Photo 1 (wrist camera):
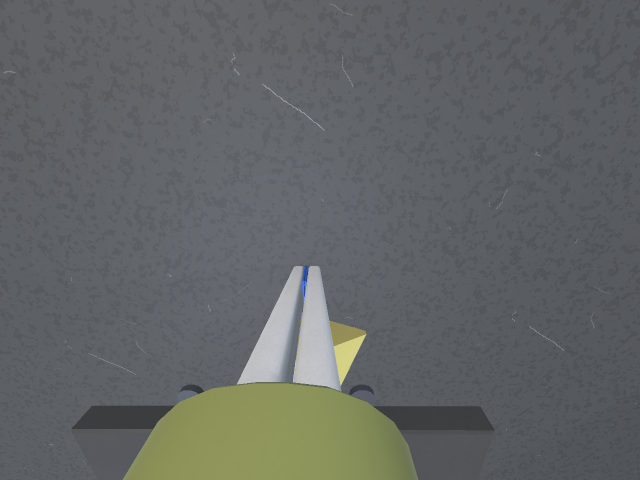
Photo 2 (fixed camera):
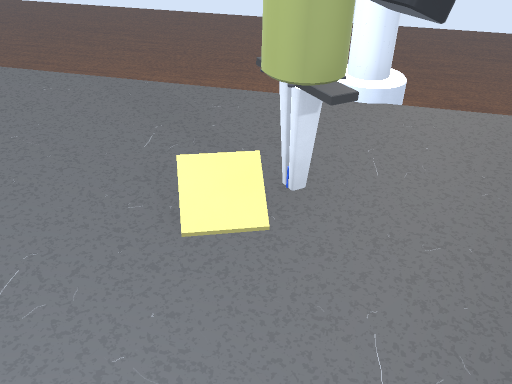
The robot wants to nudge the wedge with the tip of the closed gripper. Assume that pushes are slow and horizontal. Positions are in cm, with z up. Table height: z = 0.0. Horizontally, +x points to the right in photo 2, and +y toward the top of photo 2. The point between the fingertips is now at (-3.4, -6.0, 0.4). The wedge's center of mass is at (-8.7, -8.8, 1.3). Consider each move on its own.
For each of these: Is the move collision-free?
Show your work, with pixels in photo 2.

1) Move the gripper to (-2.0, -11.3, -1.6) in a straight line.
Path of the gripper's tip: (293, 185) to (317, 251)
Height above the table: 0.4 cm to -1.6 cm
After 1.2 cm, a finger hits the table at (305, 196).
Answer: No

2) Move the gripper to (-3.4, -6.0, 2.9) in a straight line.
Path of the gripper's tip: (293, 185) to (296, 156)
Height above the table: 0.4 cm to 2.9 cm
Nothing is in the way.
Answer: Yes

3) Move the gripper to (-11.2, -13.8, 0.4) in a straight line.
Path of the gripper's tip: (293, 185) to (175, 248)
Height above the table: 0.4 cm to 0.4 cm
After 2.2 cm, a finger hits the wedge at (260, 157).
Answer: No

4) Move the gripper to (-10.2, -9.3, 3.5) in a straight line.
Path of the gripper's tip: (293, 185) to (197, 169)
Height above the table: 0.4 cm to 3.5 cm
After 2.2 cm, a finger hits the wedge at (258, 150).
Answer: No
